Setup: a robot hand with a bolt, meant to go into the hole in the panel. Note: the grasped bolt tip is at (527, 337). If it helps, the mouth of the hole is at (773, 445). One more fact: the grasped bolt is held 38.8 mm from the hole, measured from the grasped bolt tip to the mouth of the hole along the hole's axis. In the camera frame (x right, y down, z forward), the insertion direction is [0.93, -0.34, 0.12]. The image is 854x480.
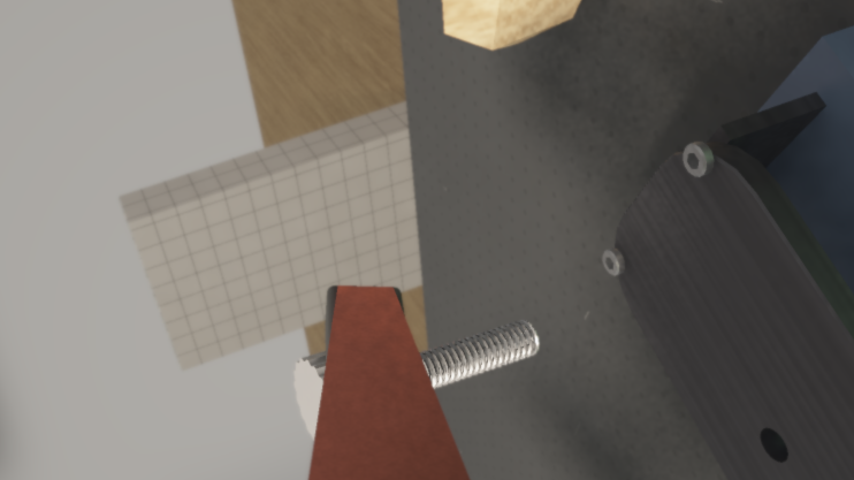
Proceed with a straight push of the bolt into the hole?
No. Swing the bolt's tail end 12° away from the camera, pivoting on its leading end. Shift the bolt 30 mm down in the image and 17 mm away from the camera. Then slide it straight in.
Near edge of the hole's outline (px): (784, 442)
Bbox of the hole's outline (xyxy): [760, 427, 788, 462]
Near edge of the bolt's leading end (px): (537, 331)
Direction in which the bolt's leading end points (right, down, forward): [0.91, -0.26, 0.32]
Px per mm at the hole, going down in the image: 6.1
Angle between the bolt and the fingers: 64°
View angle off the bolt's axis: 56°
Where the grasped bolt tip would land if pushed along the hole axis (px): (743, 256)
